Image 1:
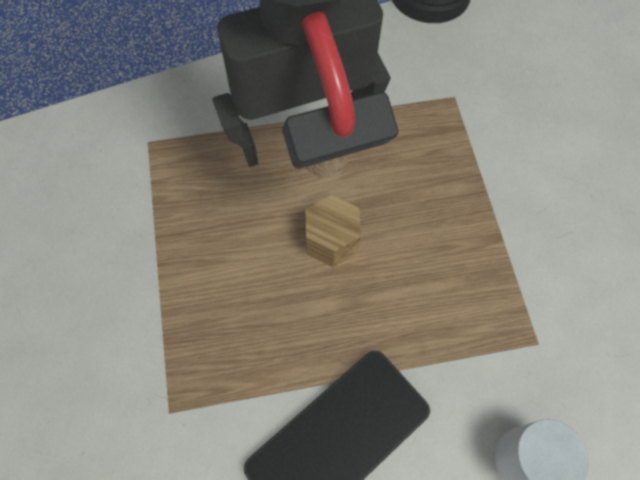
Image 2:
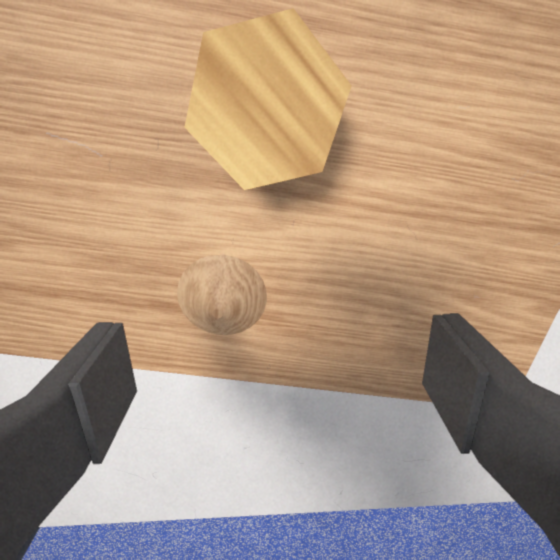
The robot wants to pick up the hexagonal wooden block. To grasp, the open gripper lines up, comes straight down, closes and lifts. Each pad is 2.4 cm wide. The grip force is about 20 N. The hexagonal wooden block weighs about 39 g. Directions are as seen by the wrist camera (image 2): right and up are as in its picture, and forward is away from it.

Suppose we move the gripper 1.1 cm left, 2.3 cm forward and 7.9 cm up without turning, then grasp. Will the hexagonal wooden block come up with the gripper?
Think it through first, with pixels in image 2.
Open fingertips: (125, 118) and (368, 113)
Their height above the table: 1.9 cm
Way in: clear.
The fingers overlap it by 1.9 cm from their tips.
Width at the pads: 5.0 cm
Once gripped, the pads press on it head-on.
Weight: about 39 g
Center of mass: (267, 107), 0.2 cm horizontally from the middle of where it's gripped
The pads can hold that.
Answer: Yes
